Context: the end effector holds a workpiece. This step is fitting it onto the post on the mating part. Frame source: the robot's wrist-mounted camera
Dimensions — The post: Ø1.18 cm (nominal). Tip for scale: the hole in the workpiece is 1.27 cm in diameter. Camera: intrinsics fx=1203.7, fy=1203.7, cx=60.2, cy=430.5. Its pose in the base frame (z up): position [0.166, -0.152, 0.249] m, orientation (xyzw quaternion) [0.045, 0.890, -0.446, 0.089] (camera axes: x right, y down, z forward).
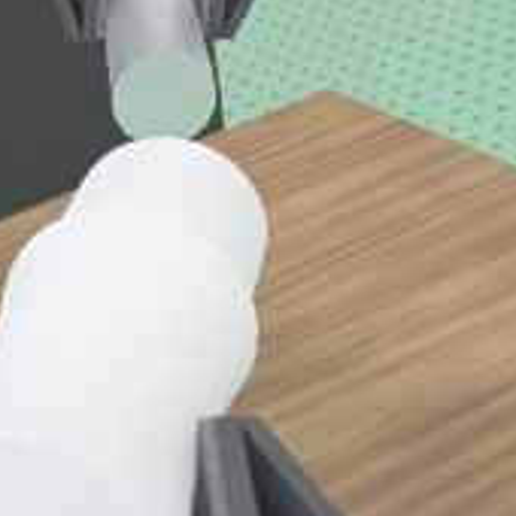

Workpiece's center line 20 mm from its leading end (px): (124, 334)
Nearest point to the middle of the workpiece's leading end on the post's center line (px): (186, 225)
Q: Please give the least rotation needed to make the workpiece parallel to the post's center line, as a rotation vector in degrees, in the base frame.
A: [-8, 1, 15]
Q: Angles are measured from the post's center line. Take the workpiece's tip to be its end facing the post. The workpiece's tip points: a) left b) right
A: b
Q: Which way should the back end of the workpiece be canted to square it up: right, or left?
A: It should be canted right.
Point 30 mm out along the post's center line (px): (190, 244)
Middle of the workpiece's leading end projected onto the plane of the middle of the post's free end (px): (149, 103)
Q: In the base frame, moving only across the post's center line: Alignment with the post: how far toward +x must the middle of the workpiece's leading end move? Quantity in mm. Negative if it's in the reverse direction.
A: -1.8
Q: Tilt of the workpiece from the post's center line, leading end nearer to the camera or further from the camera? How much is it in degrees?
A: 8° further
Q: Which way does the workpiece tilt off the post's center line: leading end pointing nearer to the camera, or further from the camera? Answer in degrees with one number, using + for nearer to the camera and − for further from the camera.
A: -8
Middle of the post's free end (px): (164, 99)
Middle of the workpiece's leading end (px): (169, 229)
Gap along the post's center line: 26.6 mm
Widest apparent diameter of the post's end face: 104 px
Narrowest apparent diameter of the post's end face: 94 px
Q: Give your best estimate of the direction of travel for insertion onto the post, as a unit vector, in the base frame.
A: [0.00, -1.00, 0.09]
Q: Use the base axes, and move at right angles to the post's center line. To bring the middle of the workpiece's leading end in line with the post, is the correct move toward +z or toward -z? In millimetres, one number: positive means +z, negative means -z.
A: 0.1
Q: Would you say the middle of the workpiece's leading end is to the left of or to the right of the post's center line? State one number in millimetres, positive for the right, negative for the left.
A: -1.8
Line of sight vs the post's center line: 27°
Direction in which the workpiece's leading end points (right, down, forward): [0.26, -0.58, 0.77]
